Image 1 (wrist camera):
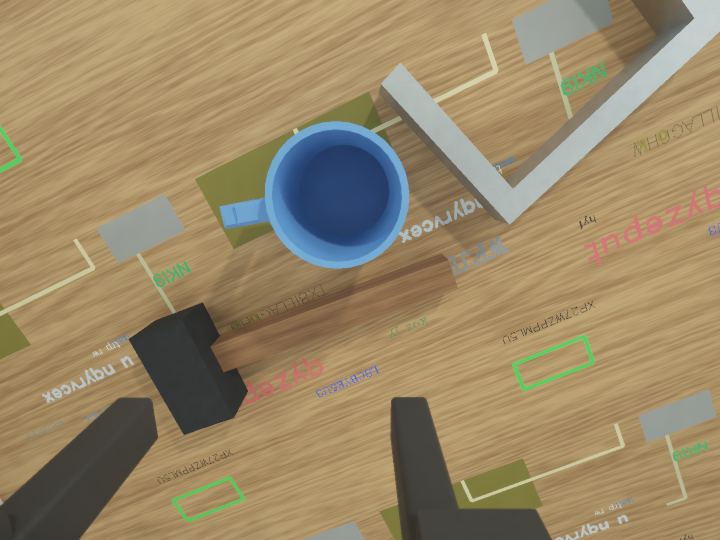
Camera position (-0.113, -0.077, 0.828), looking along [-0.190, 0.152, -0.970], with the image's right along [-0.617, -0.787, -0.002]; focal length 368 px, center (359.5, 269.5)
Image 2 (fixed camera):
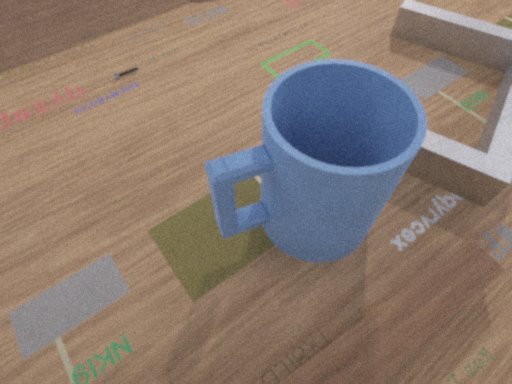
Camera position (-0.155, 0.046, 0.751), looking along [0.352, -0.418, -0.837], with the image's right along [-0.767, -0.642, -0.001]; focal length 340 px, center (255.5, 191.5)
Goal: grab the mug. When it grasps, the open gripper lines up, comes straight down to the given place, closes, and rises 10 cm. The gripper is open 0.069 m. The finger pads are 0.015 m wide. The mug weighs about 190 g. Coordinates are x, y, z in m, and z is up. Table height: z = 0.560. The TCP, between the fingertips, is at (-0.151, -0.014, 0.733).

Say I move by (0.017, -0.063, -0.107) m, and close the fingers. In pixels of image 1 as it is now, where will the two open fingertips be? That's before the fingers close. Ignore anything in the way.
(322, 209) and (449, 208)

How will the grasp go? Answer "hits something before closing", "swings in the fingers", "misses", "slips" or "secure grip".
secure grip

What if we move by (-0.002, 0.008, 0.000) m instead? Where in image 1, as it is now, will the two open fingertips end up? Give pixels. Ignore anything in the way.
(145, 437) and (375, 436)

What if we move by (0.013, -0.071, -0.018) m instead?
(319, 228) and (546, 227)

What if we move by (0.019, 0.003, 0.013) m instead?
(65, 405) and (339, 405)

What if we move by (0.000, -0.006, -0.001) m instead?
(172, 405) and (404, 404)

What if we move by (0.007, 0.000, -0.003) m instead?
(146, 395) and (375, 394)

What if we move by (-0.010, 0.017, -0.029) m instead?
(183, 413) and (363, 412)

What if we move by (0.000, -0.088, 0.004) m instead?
(396, 239) and (675, 238)

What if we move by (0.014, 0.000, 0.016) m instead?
(78, 420) and (360, 419)
